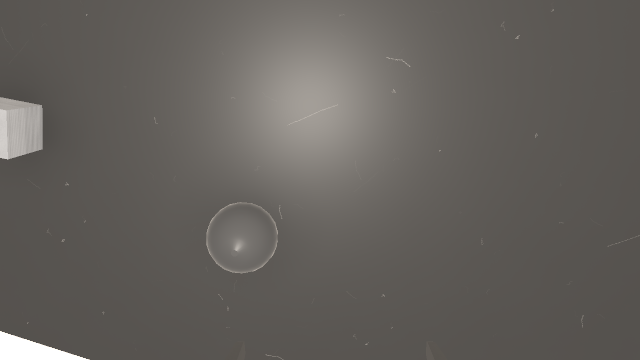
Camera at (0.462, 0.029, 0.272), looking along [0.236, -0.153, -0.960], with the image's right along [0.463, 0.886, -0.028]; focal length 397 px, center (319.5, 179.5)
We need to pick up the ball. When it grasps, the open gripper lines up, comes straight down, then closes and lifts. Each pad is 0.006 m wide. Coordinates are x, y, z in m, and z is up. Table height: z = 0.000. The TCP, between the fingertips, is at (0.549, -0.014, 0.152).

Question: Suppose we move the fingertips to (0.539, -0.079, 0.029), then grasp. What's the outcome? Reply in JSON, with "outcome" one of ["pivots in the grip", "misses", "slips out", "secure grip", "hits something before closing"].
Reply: {"outcome": "secure grip"}

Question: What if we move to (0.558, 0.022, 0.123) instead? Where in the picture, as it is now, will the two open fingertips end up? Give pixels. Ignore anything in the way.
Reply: (342, 286) and (498, 285)

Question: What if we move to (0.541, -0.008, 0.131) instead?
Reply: (258, 291) and (421, 290)

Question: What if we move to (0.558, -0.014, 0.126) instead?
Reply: (267, 322) and (420, 322)

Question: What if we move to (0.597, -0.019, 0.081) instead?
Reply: (307, 328) and (423, 328)
